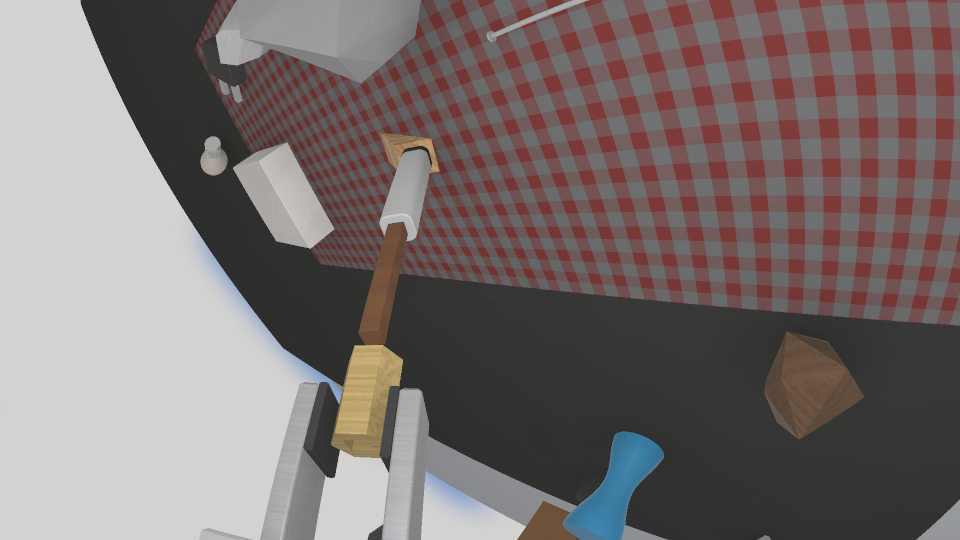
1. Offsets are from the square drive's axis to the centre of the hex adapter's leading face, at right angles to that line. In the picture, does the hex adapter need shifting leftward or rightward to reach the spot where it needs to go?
It needs shifting leftward.
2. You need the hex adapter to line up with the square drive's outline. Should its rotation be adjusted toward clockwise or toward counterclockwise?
It should be adjusted toward counterclockwise.
